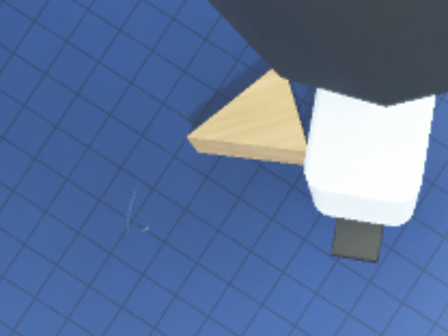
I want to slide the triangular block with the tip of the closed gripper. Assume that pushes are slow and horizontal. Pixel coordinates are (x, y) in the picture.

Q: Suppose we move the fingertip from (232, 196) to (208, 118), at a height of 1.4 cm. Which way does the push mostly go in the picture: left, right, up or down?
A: up

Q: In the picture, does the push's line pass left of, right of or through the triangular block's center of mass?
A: Left of it

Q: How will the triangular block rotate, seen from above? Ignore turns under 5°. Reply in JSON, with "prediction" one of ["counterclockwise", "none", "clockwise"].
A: {"prediction": "clockwise"}
